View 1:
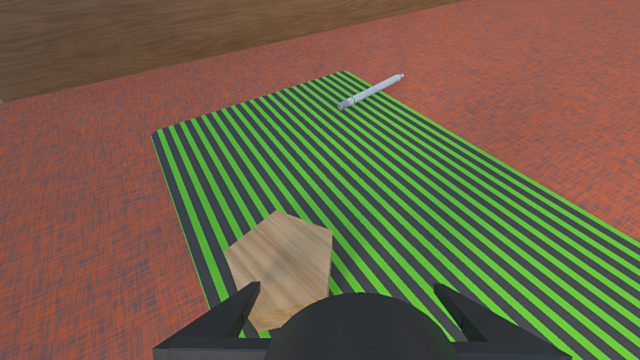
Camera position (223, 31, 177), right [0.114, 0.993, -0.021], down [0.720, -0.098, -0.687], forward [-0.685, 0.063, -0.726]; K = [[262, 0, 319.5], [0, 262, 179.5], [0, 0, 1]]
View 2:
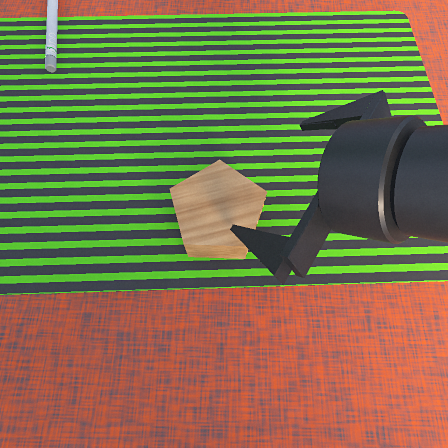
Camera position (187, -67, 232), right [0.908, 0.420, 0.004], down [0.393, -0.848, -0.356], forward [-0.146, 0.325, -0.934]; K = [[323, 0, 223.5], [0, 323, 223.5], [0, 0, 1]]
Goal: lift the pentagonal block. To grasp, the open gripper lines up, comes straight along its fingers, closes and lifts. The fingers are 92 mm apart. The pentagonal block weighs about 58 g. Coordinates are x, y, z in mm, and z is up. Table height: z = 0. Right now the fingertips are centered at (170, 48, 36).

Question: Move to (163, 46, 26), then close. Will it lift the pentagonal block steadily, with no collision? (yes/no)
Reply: no

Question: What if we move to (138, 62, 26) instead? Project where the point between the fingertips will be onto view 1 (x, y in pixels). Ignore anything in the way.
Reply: (356, 240)

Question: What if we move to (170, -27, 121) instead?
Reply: (95, 201)

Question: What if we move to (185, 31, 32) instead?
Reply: (317, 323)

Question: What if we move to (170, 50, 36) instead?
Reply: (350, 286)
